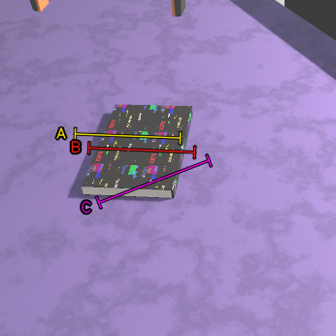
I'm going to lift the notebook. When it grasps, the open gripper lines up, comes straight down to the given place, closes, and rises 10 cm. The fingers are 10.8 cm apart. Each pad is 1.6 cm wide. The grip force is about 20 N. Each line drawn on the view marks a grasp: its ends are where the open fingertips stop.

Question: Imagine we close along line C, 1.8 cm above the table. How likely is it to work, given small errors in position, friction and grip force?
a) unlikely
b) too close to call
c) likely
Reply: a
